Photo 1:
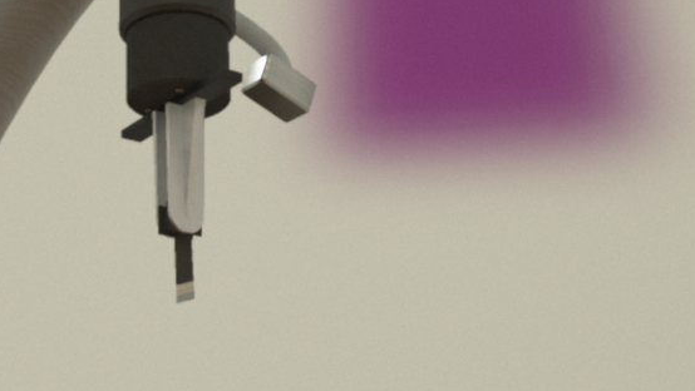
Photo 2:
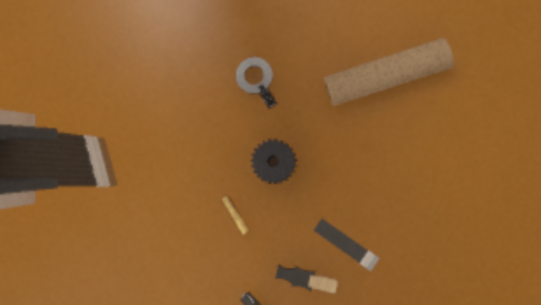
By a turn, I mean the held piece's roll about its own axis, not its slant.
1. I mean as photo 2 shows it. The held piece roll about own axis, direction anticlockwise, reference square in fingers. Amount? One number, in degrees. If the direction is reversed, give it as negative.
18

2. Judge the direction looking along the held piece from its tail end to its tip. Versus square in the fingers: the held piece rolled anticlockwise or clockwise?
anticlockwise

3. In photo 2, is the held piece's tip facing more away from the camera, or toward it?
away
